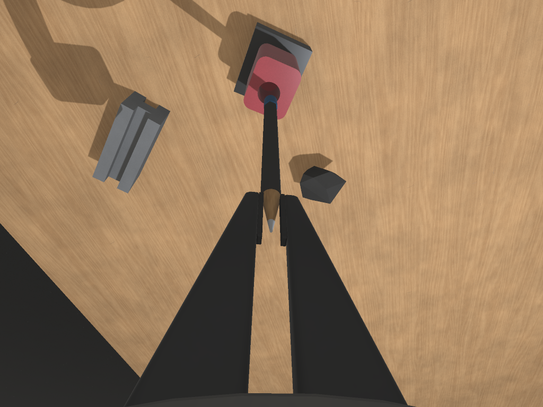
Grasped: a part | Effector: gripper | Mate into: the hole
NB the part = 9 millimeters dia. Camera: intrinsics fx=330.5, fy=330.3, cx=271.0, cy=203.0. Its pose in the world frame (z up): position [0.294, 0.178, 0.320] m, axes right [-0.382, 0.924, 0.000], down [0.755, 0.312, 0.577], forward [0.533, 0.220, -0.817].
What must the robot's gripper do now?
It's lined up and straight, so slide it straight in.
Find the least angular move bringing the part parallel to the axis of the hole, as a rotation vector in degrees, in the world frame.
[0, 0, 0]
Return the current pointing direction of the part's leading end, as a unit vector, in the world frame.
[0.00, 0.00, -1.00]
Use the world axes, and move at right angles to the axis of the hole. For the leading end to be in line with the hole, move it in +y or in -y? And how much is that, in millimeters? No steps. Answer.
-y, 1.2 mm
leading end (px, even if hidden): (270, 101)
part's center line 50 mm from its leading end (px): (270, 129)
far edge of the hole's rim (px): (268, 104)
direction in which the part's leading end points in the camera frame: [0.00, -0.57, 0.82]
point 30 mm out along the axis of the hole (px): (268, 107)
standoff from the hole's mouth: 17.4 mm
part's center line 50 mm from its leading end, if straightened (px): (270, 129)
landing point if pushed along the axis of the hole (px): (270, 93)
